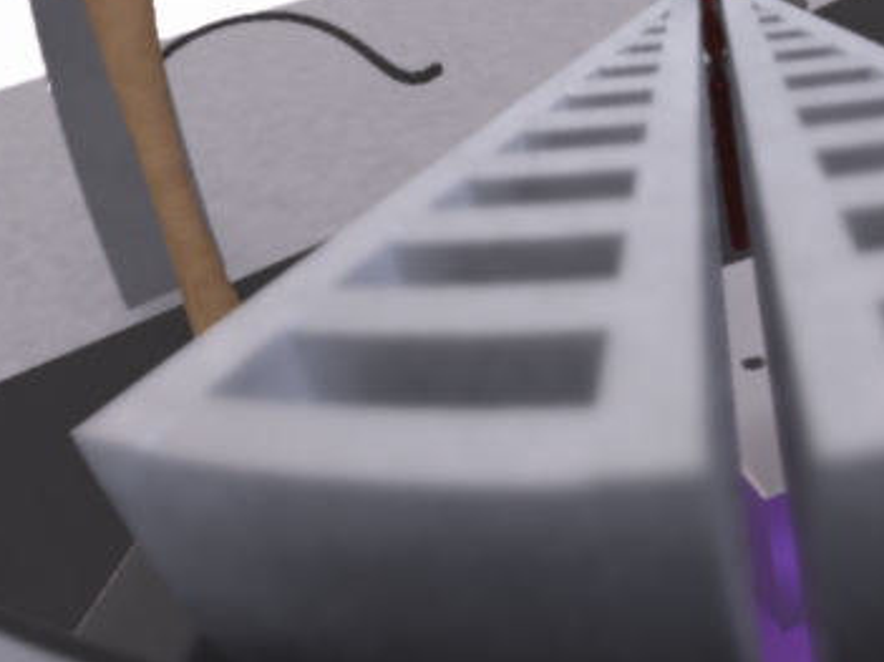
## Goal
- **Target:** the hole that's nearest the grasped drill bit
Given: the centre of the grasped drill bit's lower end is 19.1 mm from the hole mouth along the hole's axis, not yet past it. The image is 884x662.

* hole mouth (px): (753, 362)
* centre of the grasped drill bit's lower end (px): (742, 247)
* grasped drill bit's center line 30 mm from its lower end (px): (715, 58)
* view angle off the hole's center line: 50.4°
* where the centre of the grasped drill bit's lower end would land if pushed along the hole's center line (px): (753, 346)
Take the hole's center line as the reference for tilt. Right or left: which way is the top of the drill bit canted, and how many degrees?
Left, 2.1 degrees
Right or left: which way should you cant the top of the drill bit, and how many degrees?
Right, 2.1 degrees
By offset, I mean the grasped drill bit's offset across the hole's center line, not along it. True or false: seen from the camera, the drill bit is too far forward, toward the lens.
False
